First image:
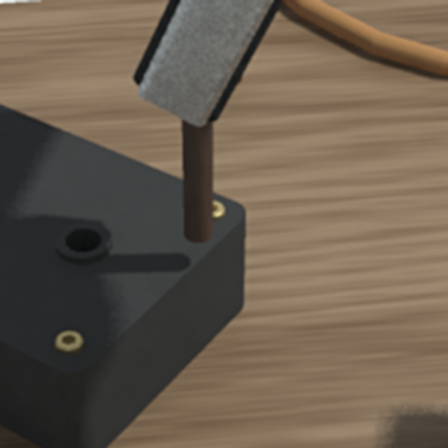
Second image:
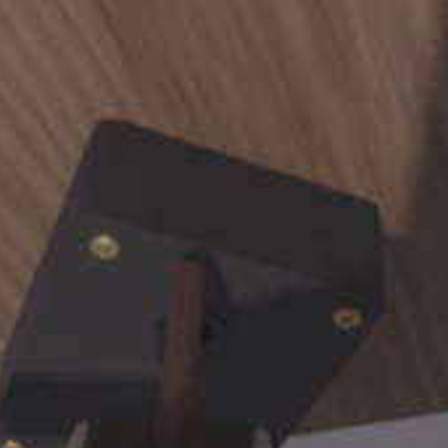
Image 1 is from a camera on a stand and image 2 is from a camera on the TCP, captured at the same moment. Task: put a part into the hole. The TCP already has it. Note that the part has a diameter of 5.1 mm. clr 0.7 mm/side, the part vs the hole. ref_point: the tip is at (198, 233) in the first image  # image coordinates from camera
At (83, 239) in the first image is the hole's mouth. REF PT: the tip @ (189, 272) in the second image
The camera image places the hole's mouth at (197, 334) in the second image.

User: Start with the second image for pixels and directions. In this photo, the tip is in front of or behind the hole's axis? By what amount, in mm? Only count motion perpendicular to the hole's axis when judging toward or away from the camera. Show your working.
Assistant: The second image: tip at (189, 272), hole at (197, 334)
The first image: tip at (198, 233), hole at (83, 239)
Let g be the gap along the axis, d the offset away from the second image's camera, and s the offset to the right in the second image
s ≈ -2.1 mm
In the second image it looks -9.2 mm out along the axis: 0.78 g + 0.63 d = -9.2
In the first image it looks 19.7 mm across the axis (right is positive): -0.91 d - 0.42 s = 19.7
Solving: g = 4.9 mm, d = -20.7 mm
So: 20.7 mm in front

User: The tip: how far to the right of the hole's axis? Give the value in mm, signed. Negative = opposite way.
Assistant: -2.1

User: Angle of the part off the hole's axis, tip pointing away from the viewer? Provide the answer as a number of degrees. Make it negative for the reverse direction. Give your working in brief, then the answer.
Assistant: If it were straight, the part would be seen about 48° from end-on
It's seen about 48° from end-on
Its tail end leans 48 - 48 = 0°
So: 0
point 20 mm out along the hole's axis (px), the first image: (75, 146)
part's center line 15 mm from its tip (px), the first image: (197, 162)
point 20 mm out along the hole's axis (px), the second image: (189, 432)
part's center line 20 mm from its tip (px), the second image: (179, 377)
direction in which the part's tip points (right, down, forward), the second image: [0.03, -0.77, 0.64]
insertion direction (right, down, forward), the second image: [0.03, -0.77, 0.64]
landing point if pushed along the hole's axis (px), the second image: (191, 249)
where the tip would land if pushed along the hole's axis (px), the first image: (198, 255)
